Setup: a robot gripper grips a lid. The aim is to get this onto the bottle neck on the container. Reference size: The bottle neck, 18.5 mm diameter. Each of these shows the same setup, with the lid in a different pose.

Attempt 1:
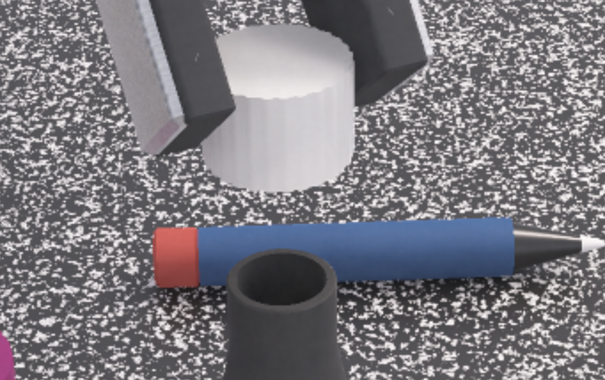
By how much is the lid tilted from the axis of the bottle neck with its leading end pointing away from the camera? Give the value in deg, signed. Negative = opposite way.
0

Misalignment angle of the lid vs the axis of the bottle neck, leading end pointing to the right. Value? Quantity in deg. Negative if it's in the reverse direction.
0

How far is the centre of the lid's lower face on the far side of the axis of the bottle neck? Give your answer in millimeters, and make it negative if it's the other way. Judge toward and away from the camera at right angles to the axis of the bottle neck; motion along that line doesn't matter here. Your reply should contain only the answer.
0.0
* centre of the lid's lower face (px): x=277, y=152

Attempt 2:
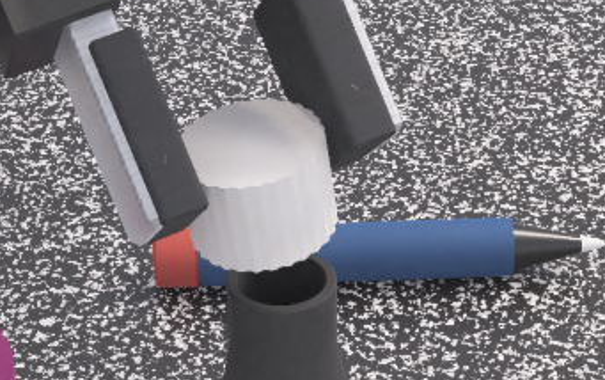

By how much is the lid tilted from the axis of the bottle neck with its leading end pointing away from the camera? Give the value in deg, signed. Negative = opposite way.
+4

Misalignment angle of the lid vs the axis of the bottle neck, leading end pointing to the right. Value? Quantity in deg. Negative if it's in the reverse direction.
+7

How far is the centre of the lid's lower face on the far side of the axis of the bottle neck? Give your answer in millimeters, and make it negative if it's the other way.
-2.3
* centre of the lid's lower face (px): x=264, y=225

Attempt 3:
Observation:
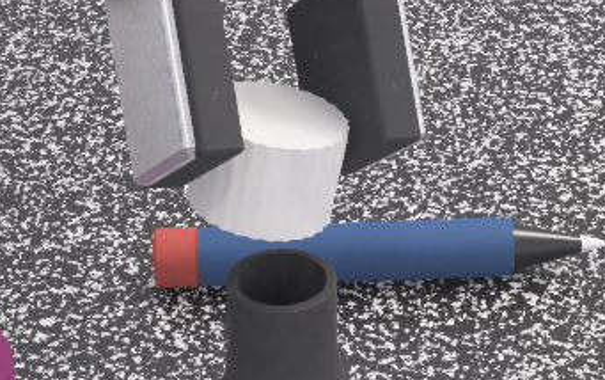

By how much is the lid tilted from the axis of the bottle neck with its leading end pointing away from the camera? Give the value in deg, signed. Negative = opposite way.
-5

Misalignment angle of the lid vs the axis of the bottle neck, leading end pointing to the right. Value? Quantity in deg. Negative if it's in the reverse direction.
-12

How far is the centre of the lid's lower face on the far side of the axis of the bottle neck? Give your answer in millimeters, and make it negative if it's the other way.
+2.8
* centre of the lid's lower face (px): x=258, y=204

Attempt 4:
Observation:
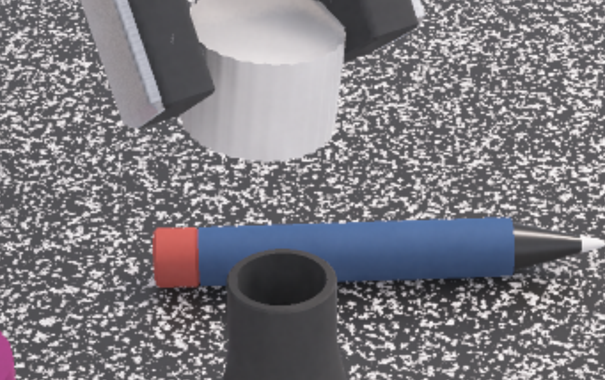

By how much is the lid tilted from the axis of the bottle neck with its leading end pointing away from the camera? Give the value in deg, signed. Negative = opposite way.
+1

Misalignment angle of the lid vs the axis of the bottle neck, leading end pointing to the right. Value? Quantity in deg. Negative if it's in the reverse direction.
-6

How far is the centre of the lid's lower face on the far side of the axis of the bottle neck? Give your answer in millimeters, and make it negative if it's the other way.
-3.7
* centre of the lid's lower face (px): x=257, y=120

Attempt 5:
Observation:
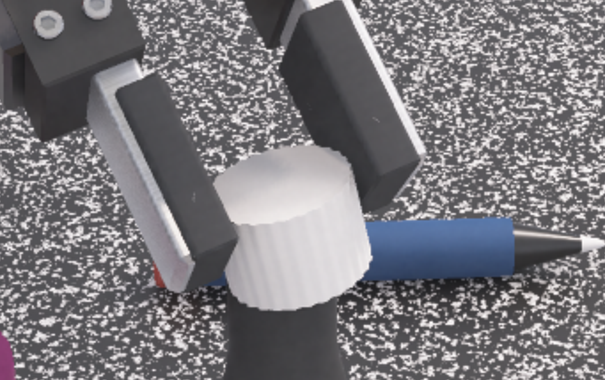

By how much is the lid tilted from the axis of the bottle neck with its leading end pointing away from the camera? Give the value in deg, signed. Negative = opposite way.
-3

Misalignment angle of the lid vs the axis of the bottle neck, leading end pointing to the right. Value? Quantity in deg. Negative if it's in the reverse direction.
+12

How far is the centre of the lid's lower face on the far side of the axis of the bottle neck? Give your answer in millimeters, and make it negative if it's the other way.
-3.5
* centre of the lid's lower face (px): x=300, y=268

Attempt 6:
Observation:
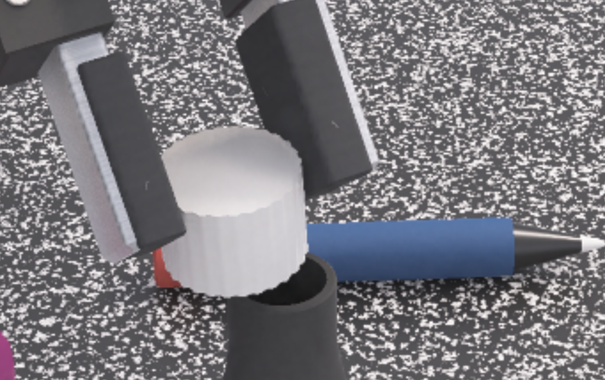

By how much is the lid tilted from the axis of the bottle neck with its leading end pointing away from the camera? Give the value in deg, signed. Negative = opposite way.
+5

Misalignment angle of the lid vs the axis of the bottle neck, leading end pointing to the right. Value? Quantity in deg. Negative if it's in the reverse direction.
+3

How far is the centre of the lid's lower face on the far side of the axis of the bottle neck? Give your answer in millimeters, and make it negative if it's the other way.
-0.6
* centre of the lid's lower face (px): x=235, y=250

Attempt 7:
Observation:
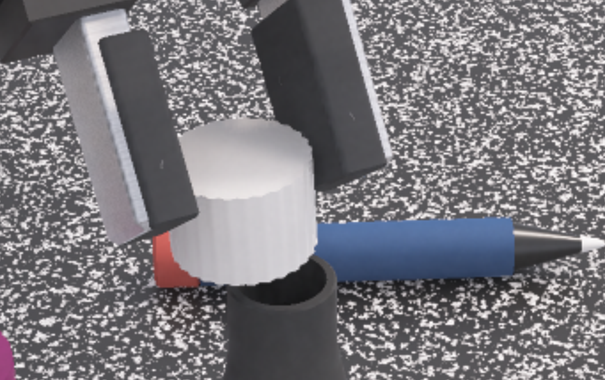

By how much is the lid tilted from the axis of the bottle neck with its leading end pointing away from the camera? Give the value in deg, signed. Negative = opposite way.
+1

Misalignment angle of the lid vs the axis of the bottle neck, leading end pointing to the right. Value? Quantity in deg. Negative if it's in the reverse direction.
+2

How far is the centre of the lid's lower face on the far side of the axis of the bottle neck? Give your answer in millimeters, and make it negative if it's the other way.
-1.9
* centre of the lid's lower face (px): x=244, y=242
